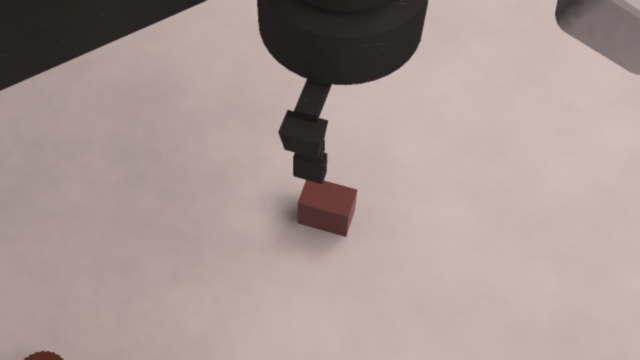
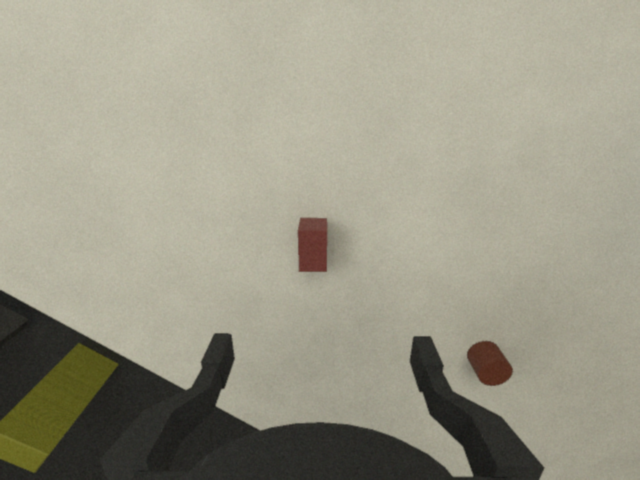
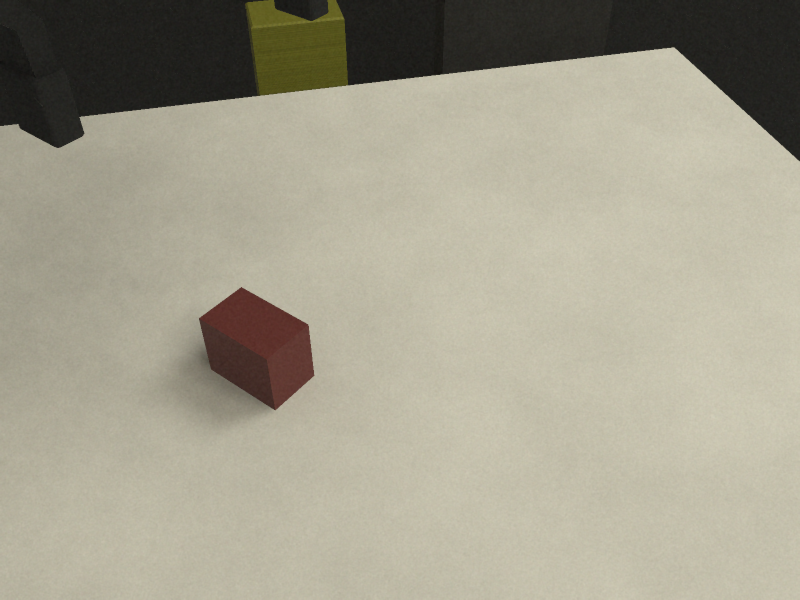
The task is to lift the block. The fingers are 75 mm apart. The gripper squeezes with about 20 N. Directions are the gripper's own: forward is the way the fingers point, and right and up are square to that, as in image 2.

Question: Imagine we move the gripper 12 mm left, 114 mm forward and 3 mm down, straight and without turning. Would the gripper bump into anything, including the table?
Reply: No.

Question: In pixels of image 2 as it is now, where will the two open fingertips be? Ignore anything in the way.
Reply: (257, 242) and (357, 243)

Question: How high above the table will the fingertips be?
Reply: 10 mm
